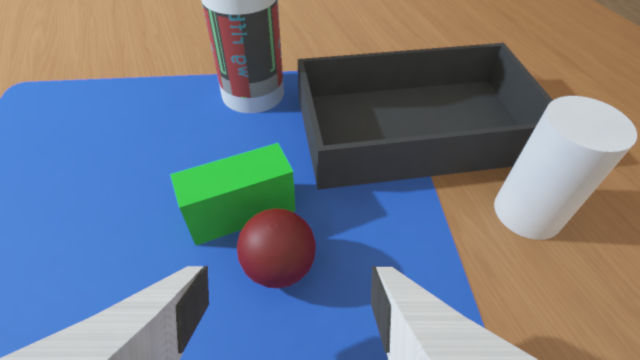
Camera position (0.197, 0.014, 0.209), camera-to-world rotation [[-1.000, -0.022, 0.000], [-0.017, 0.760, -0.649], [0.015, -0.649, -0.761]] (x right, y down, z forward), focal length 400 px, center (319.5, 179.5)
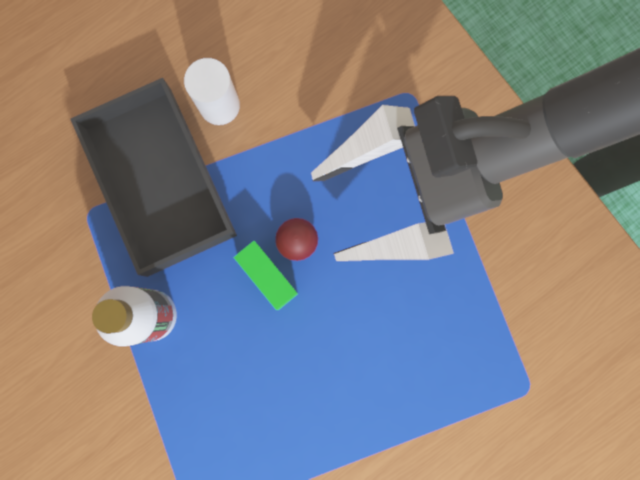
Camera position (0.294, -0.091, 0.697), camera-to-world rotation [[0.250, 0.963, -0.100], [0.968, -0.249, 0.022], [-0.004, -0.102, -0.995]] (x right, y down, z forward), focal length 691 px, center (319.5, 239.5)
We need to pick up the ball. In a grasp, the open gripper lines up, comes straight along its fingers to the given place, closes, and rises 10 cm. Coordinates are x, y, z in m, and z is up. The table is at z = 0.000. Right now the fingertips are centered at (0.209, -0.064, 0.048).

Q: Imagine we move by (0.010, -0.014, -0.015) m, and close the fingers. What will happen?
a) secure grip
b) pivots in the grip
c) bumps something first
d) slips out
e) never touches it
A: e

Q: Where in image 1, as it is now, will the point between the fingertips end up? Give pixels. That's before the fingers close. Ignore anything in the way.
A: (272, 272)

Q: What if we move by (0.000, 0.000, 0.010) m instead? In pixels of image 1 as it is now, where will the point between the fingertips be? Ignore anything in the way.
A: (289, 273)
